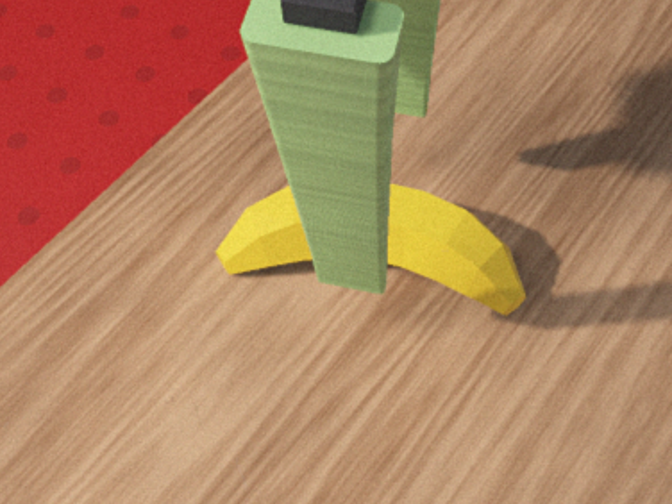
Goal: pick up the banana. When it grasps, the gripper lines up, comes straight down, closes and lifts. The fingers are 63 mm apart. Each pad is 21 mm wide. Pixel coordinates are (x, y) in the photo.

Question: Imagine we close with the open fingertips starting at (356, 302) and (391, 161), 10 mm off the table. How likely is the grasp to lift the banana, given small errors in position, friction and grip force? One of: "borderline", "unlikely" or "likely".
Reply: likely
